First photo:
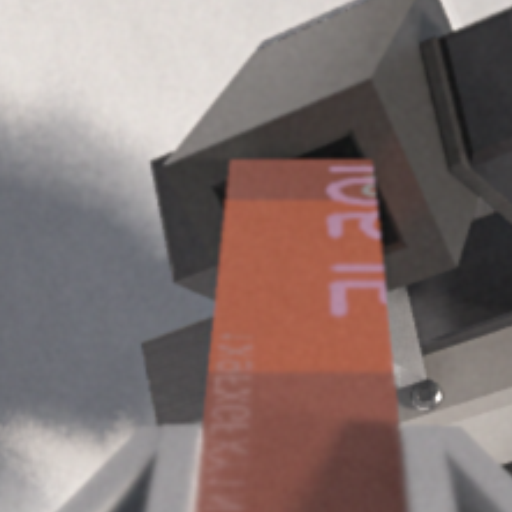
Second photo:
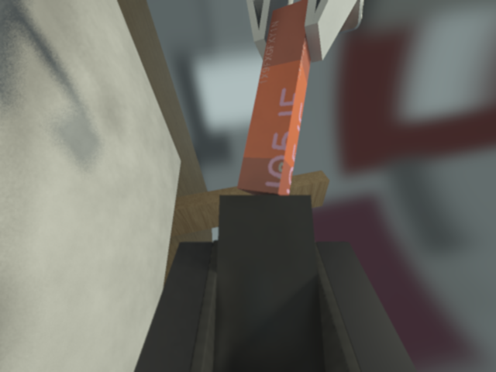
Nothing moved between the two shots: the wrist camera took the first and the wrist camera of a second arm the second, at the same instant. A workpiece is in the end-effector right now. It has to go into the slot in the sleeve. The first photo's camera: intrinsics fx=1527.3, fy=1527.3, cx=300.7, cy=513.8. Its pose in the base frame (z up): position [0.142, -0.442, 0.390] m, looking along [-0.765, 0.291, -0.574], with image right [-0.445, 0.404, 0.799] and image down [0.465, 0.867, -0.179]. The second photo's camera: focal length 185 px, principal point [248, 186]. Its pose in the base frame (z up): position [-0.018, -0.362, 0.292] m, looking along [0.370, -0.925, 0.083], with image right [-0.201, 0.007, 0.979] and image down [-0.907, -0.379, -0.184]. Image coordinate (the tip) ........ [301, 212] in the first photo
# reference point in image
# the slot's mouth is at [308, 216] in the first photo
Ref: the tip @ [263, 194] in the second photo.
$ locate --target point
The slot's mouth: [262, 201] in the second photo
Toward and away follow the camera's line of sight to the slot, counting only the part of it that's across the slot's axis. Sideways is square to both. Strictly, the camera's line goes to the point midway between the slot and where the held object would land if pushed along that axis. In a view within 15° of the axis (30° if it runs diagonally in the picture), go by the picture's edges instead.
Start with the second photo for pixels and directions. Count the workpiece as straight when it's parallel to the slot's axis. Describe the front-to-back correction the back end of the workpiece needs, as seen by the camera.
Leaning away from the camera

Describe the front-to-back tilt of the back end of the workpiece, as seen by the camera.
Leaning toward the camera

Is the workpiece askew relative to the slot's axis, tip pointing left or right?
Left

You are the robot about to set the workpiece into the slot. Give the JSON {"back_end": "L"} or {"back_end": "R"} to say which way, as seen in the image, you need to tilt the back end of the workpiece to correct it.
{"back_end": "L"}

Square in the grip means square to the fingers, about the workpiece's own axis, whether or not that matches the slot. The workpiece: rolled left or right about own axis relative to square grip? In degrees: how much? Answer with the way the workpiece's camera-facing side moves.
0.0°

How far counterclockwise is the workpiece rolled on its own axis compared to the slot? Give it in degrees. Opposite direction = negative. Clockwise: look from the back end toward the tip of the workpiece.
-26.4

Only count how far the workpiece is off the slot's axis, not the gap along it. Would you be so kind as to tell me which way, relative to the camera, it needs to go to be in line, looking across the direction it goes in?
Toward the camera

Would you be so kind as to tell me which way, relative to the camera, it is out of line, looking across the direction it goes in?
Away from the camera
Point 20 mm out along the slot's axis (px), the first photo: [266, 295]
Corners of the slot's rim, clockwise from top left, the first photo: [219, 189], [348, 136], [398, 243], [271, 291]
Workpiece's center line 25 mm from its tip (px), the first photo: [301, 318]
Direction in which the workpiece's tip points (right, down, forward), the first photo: [0.00, -0.56, 0.83]
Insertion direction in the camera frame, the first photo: [0.21, -0.54, 0.81]
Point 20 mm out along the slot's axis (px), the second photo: [261, 146]
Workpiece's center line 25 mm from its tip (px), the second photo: [275, 127]
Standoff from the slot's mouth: 2.7 mm
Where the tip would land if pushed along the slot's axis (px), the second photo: [263, 201]
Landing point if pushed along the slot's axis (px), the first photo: [306, 202]

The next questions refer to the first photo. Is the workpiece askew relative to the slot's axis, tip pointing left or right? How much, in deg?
Left, 11.0°

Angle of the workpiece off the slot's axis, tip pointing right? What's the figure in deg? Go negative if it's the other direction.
-11.0
